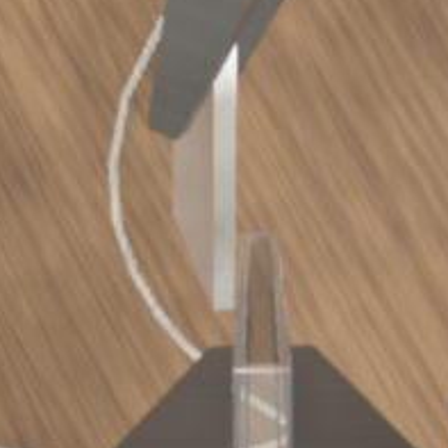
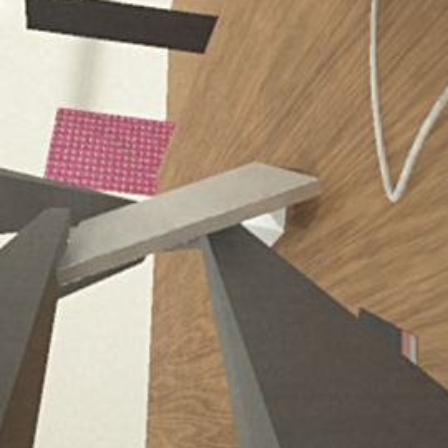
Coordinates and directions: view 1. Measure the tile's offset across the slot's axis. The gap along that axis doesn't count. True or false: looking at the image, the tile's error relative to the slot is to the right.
False
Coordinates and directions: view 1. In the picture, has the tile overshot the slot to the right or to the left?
It has overshot to the left.
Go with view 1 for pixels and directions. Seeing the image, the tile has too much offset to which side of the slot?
The left
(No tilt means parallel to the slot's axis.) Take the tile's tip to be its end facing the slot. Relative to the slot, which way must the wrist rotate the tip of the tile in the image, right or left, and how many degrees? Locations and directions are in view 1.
Right, 2 degrees
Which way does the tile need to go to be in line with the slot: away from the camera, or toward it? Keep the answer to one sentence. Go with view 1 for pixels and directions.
It needs to go toward the camera.
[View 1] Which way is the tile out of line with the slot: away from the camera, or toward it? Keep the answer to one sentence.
It is out of line away from the camera.
